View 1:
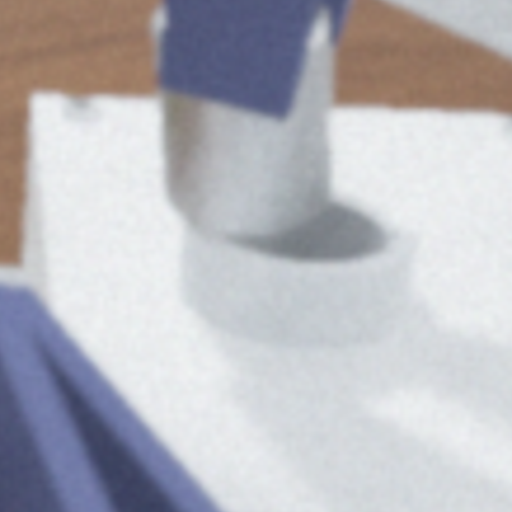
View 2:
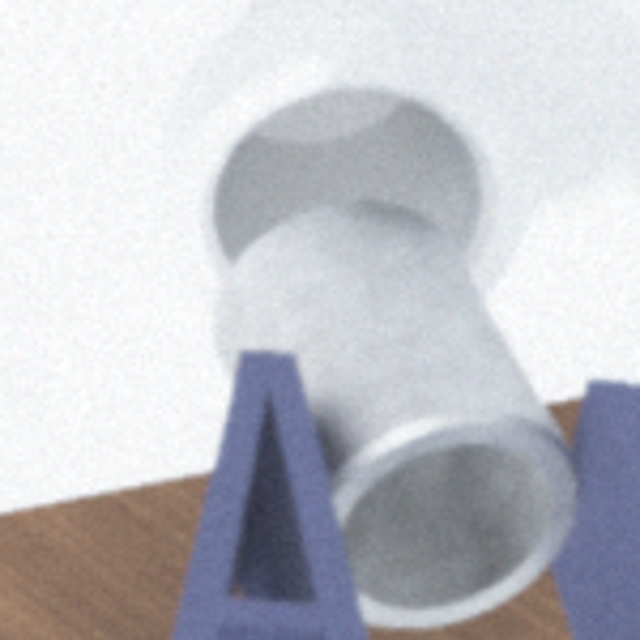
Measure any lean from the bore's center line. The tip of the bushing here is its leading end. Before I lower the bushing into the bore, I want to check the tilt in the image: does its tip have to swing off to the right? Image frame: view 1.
No
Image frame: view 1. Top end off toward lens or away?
toward
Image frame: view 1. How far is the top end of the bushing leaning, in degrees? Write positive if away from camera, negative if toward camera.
-11°
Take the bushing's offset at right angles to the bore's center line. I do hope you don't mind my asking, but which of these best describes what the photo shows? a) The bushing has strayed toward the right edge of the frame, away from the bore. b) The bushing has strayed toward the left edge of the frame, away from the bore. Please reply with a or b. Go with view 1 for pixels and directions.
b
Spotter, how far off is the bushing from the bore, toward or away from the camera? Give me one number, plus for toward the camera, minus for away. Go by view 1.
-1 mm
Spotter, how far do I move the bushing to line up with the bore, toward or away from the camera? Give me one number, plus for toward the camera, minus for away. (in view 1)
+1 mm
